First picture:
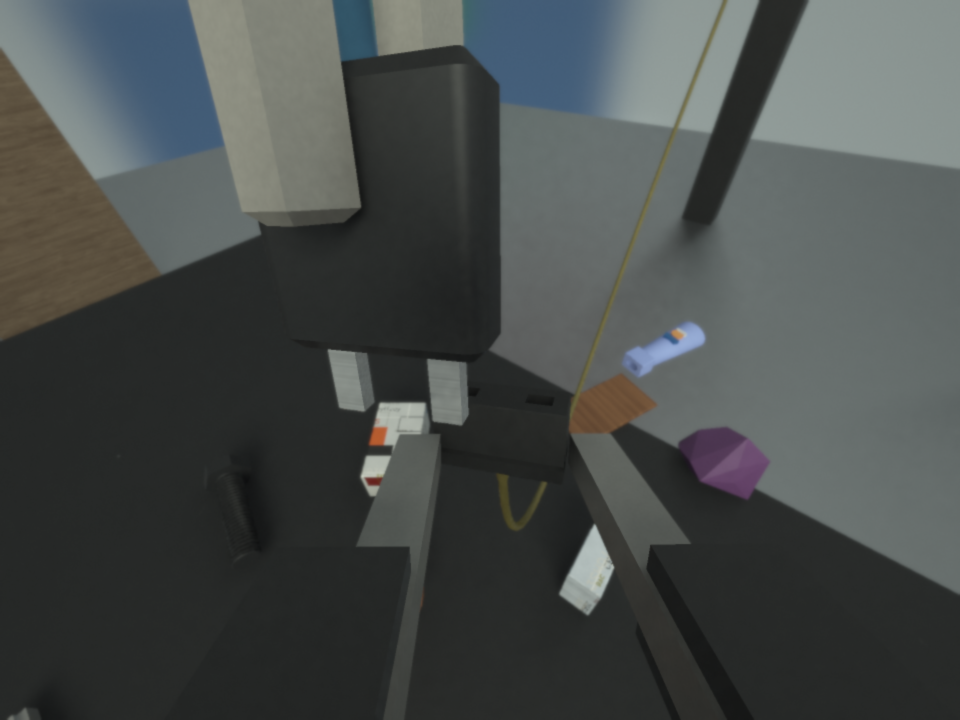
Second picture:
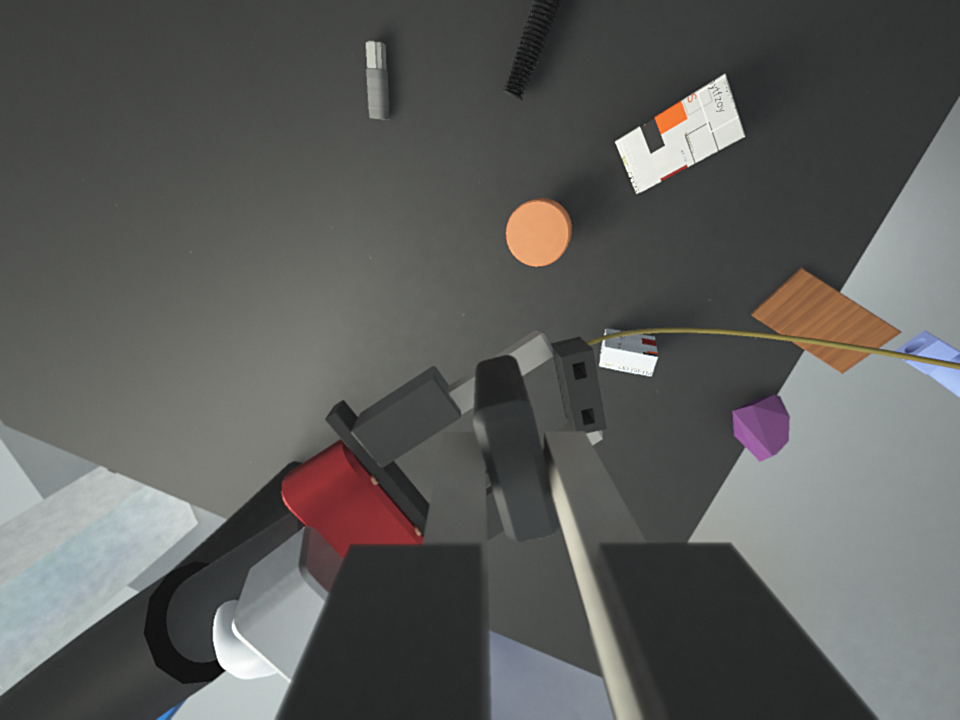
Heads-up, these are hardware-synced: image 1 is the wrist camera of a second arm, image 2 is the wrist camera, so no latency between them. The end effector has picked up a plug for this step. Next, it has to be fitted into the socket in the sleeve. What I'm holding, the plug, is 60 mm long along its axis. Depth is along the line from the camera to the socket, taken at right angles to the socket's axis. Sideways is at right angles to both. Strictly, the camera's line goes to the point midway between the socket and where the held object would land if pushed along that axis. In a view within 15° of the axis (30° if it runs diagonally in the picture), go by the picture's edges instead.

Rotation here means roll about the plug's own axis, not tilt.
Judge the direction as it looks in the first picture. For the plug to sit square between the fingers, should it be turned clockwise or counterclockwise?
clockwise
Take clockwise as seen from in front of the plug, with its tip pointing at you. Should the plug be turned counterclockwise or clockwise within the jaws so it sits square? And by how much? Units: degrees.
counterclockwise, 14.3 degrees
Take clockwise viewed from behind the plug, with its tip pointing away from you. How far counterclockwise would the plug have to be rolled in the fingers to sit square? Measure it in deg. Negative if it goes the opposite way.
-14.3
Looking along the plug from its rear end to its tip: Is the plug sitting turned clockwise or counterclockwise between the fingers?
counterclockwise
